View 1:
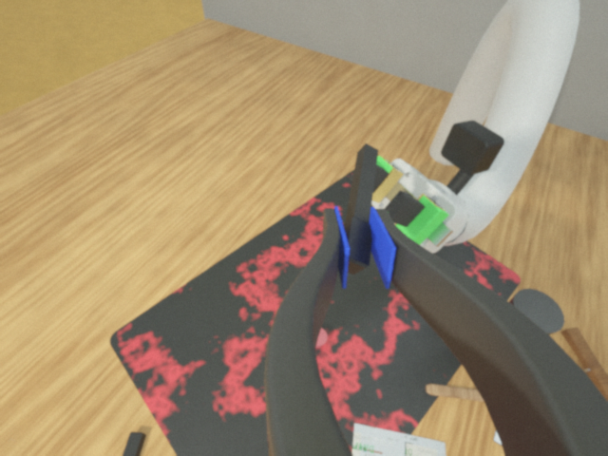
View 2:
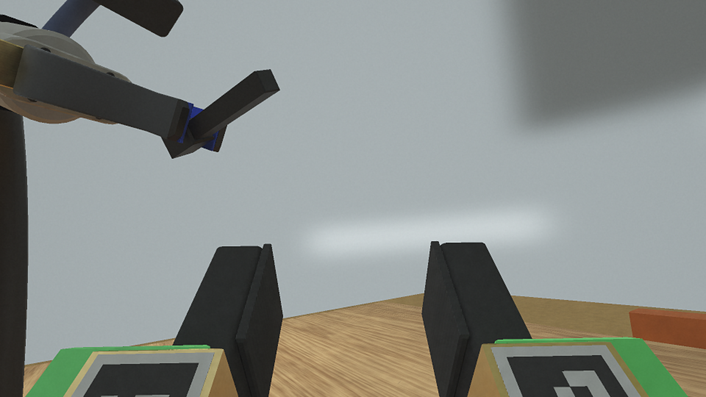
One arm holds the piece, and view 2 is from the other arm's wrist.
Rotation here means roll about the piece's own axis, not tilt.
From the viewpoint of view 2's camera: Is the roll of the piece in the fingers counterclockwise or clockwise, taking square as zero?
counterclockwise
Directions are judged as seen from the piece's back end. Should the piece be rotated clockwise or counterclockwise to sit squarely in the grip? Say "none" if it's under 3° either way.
counterclockwise
